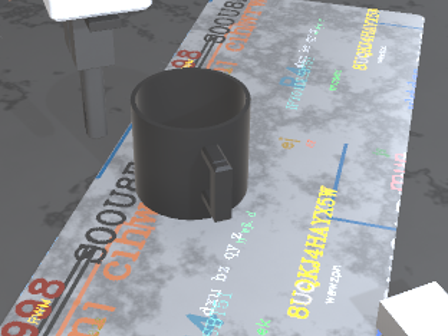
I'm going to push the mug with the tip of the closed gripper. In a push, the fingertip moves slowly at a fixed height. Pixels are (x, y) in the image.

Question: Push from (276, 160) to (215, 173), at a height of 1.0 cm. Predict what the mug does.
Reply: It slides along with almost no turn.
